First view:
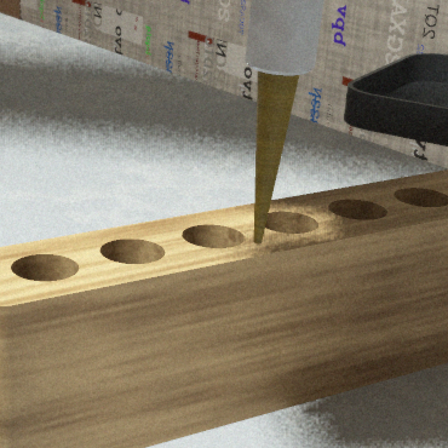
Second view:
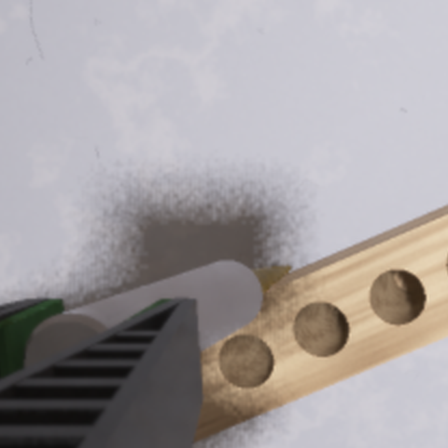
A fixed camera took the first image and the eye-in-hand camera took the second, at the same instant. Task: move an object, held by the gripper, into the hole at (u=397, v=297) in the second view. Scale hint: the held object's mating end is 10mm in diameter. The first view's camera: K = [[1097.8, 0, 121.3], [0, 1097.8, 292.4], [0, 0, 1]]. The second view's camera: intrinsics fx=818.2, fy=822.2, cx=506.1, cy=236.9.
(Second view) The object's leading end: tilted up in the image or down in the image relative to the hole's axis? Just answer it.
Down

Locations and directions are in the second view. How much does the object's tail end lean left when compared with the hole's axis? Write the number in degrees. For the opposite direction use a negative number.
1

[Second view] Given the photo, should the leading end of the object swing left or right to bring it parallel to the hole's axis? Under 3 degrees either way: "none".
none

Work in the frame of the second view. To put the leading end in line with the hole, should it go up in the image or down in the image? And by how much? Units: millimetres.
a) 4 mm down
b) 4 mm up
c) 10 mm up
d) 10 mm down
d

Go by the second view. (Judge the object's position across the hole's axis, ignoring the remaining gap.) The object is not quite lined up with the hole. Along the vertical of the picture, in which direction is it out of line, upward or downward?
Upward
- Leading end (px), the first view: (257, 242)
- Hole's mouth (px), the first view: (132, 251)
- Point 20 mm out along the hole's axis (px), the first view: (135, 177)
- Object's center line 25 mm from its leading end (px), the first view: (269, 147)
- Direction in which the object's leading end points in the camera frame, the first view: [-0.06, 0.89, 0.45]
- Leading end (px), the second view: (288, 267)
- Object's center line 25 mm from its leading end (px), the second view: (258, 281)
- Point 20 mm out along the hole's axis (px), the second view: (386, 312)
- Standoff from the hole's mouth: 6 mm
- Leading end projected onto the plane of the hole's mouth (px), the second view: (294, 264)
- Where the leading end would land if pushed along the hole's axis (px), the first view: (255, 265)
